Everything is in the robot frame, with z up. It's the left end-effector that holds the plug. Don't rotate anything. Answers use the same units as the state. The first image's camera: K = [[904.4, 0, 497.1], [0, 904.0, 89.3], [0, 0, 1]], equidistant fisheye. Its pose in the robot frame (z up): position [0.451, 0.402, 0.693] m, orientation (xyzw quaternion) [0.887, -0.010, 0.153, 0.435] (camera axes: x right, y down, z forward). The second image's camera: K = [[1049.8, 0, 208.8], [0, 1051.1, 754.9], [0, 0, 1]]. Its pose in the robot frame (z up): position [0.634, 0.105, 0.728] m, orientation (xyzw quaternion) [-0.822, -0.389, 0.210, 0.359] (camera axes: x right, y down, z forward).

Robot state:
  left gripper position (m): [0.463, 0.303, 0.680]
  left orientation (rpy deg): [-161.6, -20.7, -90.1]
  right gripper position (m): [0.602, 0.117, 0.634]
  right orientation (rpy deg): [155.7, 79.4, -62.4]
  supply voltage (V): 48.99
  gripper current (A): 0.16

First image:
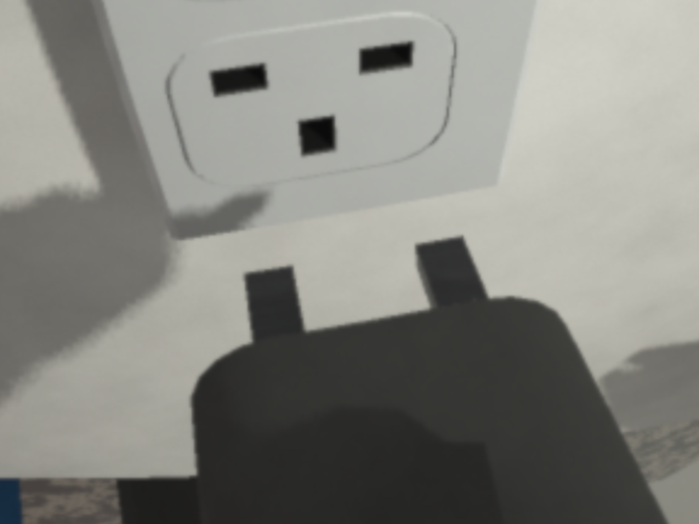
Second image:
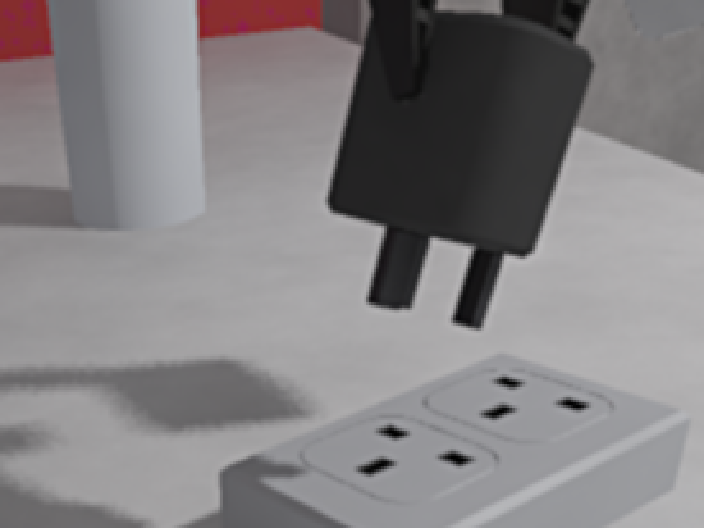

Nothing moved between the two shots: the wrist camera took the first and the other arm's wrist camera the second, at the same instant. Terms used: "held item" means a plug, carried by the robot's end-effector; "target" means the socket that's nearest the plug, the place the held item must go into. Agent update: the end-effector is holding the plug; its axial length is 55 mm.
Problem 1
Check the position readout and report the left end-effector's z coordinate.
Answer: 0.680
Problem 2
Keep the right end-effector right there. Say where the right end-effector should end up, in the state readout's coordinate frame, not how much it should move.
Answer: [0.602, 0.117, 0.634]
